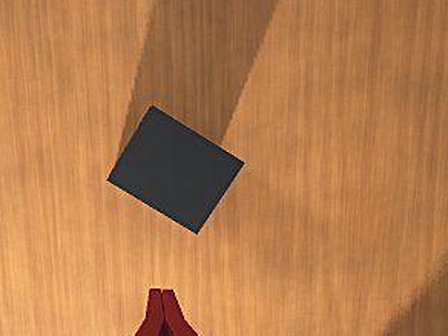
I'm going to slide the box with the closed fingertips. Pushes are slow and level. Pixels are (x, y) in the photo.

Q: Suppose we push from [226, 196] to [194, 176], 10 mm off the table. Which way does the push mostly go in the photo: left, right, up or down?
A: left

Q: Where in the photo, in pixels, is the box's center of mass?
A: [170, 163]

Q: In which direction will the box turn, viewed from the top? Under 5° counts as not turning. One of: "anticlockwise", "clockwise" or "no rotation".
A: no rotation
